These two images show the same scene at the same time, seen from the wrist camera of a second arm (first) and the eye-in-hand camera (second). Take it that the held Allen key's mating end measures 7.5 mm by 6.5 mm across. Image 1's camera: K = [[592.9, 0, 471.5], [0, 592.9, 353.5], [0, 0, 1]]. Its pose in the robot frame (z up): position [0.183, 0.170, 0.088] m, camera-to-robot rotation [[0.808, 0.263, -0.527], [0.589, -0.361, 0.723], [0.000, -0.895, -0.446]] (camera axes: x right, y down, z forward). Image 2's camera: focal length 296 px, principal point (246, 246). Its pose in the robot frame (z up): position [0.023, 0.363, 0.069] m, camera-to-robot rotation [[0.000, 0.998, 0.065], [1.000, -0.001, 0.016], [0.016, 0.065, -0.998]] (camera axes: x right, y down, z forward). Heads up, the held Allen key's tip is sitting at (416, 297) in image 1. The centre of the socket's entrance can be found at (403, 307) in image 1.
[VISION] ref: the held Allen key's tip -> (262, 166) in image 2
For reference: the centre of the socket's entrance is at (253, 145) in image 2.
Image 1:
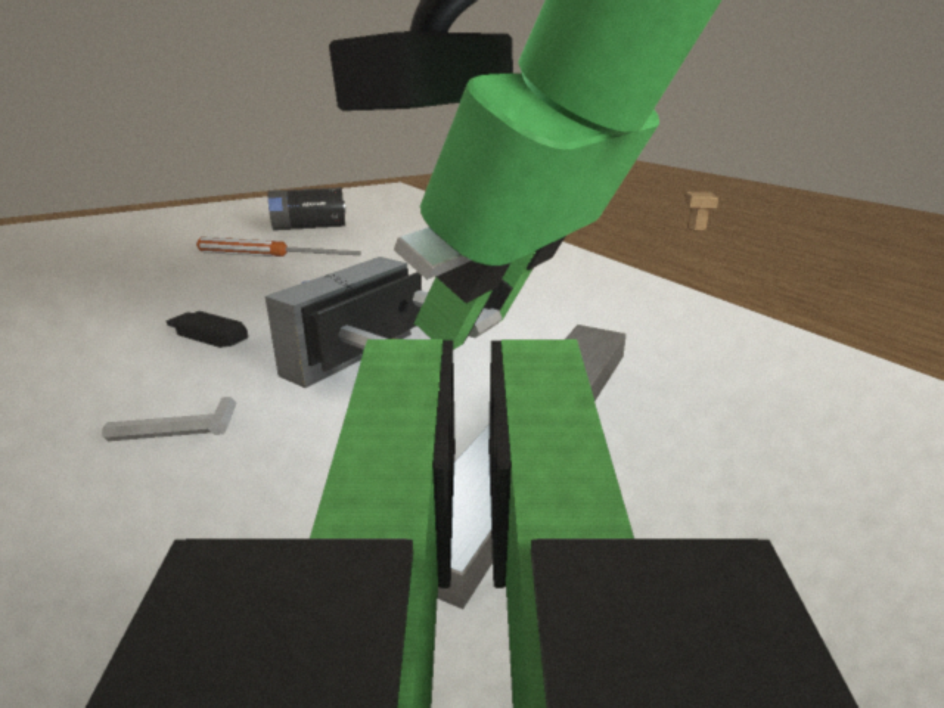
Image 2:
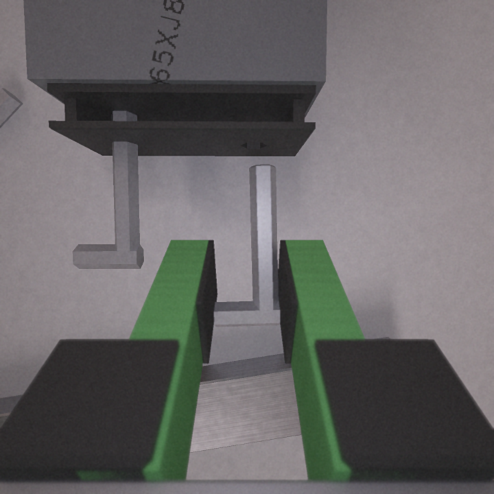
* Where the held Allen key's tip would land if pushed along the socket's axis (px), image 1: (405, 294)
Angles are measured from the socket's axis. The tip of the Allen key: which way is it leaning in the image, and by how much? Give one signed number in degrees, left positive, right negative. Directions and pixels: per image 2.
2°
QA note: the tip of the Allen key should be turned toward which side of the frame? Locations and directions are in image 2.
Right
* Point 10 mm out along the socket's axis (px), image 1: (418, 311)
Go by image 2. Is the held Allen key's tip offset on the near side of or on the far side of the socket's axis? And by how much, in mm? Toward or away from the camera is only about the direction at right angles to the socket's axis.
Near side, 5.9 mm
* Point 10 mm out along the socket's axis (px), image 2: (253, 179)
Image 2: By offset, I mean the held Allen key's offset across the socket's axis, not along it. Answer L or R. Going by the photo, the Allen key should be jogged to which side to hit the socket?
L
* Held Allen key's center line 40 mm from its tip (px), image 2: (265, 306)
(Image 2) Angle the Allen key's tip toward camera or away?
away
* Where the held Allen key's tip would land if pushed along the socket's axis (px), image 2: (262, 139)
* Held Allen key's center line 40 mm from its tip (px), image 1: (487, 318)
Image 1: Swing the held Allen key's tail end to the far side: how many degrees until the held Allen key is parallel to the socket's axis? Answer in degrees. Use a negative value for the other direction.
-2
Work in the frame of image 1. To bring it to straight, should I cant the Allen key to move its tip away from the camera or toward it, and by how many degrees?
Tip away from the camera, 2°
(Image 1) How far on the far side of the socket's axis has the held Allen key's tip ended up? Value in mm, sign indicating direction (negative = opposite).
-0.9
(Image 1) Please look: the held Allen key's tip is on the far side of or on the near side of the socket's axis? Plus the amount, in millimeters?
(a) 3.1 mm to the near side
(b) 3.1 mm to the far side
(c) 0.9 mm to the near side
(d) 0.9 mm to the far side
c
